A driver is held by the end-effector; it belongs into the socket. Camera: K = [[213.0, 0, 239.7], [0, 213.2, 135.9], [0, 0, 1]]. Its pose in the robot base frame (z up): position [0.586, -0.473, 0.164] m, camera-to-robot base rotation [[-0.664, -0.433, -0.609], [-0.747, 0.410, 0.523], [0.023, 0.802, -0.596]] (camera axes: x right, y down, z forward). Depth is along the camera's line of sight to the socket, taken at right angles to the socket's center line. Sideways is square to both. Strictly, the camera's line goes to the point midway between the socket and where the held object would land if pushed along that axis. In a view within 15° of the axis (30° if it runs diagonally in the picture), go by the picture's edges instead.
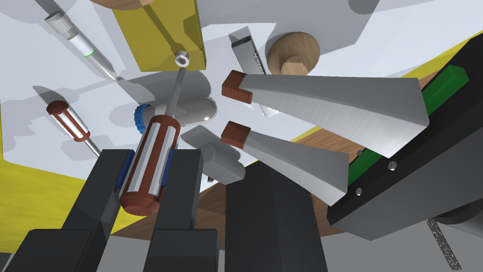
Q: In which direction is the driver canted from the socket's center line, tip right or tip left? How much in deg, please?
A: 3° right
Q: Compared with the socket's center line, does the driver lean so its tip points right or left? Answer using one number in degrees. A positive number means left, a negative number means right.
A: -3
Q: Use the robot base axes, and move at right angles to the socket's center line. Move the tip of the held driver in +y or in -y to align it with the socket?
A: -y
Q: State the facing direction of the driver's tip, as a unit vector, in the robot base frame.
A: [-0.07, 0.03, -1.00]
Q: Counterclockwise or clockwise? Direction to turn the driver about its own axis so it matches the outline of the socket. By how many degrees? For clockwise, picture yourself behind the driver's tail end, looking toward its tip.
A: Can't tell exactly from this view: somewhere between 21° clockwise and 22° counterclockwise. A closer look or another angle would help.
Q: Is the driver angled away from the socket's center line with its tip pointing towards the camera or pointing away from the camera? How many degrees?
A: 3° away
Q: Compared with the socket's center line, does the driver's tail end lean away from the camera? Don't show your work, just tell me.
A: no
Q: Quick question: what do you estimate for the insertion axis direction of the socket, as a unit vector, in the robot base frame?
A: [0.00, 0.00, -1.00]
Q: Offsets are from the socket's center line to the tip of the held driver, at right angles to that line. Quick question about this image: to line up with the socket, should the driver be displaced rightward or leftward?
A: It should be displaced leftward.
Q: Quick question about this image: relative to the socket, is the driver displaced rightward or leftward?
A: It's displaced rightward.
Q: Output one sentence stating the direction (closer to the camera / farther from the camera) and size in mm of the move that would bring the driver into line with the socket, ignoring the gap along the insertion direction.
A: Move it 3.7 mm closer to the camera.
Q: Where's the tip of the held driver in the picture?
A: (183, 69)
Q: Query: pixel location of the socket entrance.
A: (182, 61)
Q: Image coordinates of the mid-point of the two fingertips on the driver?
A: (155, 155)
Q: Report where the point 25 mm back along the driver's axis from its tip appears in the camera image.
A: (176, 89)
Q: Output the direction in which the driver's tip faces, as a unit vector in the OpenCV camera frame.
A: [0.00, -0.76, 0.65]
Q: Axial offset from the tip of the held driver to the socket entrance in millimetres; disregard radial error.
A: 4.4 mm
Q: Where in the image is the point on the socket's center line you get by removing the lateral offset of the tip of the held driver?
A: (181, 64)
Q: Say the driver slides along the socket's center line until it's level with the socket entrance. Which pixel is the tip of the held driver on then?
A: (183, 66)
